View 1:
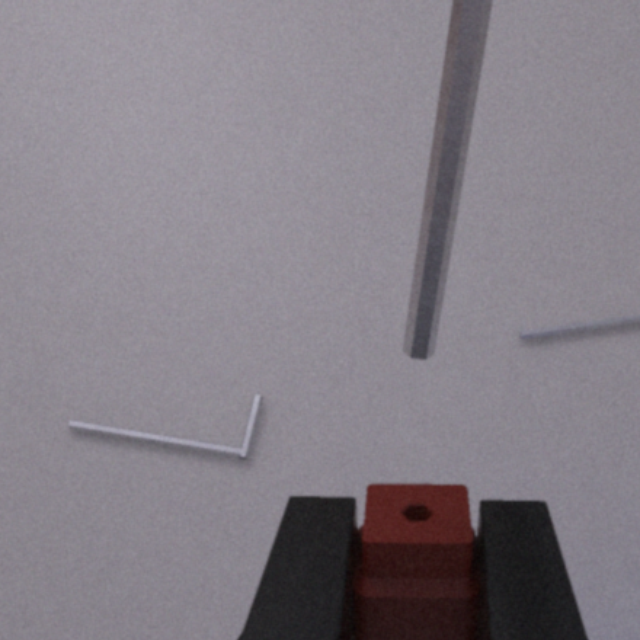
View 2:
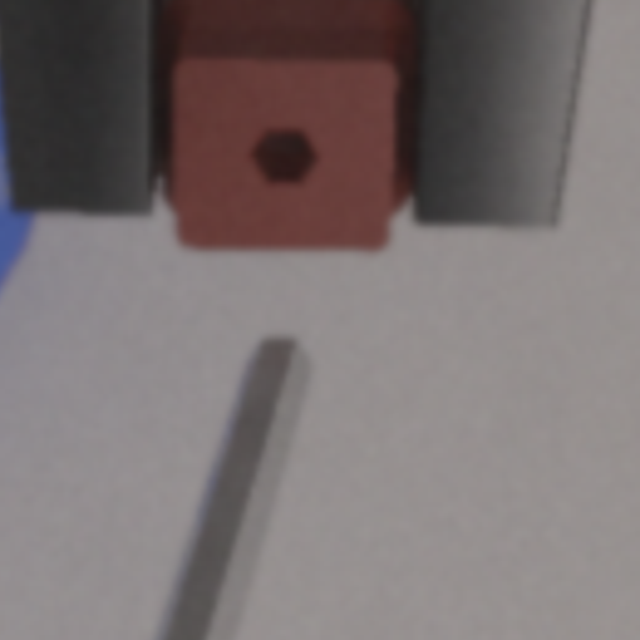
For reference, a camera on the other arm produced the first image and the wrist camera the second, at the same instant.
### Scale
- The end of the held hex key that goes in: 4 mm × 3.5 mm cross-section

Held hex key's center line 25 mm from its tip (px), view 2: [210, 590]
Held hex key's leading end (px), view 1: [418, 354]

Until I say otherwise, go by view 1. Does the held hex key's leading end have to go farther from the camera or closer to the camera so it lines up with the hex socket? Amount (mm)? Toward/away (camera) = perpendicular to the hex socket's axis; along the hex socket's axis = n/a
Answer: Closer, 3.6 mm
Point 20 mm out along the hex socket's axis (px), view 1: [420, 377]

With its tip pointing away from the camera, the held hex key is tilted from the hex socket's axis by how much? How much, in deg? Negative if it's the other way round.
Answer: 0
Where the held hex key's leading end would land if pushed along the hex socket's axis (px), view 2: [286, 207]
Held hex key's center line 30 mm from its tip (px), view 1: [457, 98]
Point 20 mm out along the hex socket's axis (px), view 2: [277, 295]
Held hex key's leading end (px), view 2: [280, 361]
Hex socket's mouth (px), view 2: [283, 157]
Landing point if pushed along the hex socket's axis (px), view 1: [415, 496]

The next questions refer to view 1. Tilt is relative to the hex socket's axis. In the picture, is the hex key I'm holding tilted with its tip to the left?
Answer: Yes
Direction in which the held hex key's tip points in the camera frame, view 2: [0.19, -0.46, 0.87]
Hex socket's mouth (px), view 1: [417, 511]
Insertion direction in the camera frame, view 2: [0.06, -0.46, 0.88]
